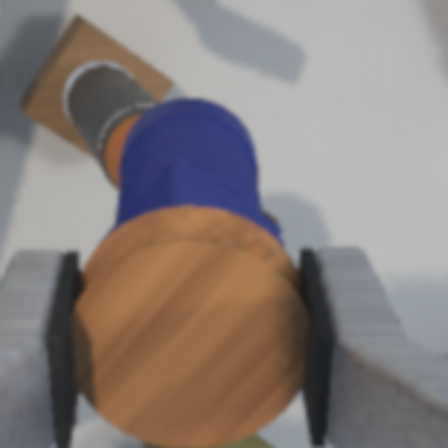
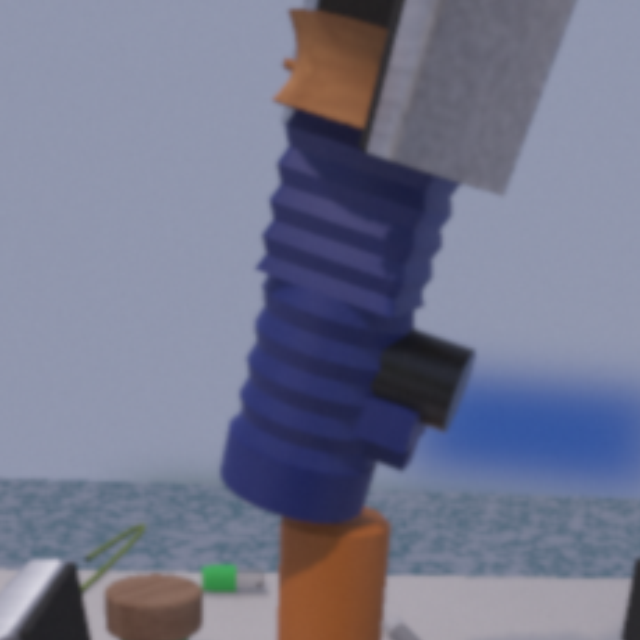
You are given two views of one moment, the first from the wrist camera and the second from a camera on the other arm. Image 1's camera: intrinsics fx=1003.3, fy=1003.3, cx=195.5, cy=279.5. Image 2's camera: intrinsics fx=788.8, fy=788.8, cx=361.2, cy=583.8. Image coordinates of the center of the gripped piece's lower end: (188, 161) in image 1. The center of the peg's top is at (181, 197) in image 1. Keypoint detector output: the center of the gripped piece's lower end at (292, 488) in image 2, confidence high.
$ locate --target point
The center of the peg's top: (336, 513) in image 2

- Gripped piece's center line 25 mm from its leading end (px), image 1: (189, 223)
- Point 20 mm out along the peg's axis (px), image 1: (208, 230)
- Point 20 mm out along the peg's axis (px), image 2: (343, 390)
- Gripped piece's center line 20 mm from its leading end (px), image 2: (323, 369)
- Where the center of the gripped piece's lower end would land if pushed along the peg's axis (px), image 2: (291, 514)
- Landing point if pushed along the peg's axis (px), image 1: (183, 156)

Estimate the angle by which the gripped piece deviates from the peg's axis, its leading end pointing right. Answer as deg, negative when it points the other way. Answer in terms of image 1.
13

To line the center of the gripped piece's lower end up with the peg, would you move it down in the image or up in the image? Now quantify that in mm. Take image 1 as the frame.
Down, 8 mm

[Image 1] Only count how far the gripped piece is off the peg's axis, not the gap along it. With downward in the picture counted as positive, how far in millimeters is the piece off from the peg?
-8 mm

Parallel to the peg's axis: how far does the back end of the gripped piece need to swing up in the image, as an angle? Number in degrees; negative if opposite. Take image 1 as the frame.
8

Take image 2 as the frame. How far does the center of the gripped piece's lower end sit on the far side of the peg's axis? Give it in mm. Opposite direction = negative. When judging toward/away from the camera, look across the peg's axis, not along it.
-2

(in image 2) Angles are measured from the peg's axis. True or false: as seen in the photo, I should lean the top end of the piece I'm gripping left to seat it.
True
